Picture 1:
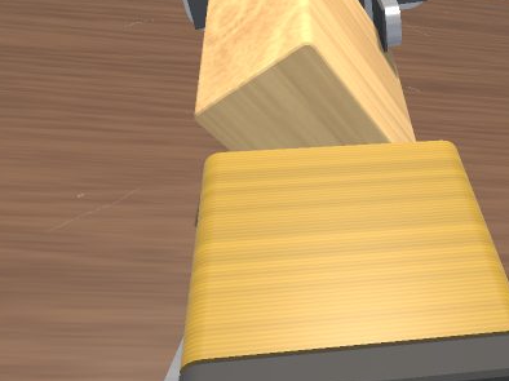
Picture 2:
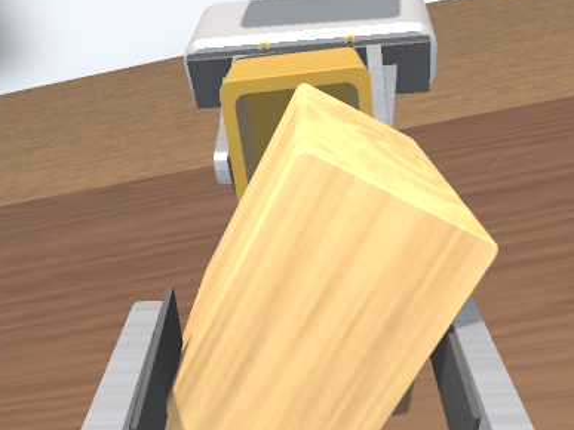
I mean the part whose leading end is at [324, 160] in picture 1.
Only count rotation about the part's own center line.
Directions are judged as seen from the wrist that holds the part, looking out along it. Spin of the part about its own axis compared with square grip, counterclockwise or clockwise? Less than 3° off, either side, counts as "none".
Clockwise
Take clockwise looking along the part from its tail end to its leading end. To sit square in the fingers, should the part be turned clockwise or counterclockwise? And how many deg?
Counterclockwise, 28°
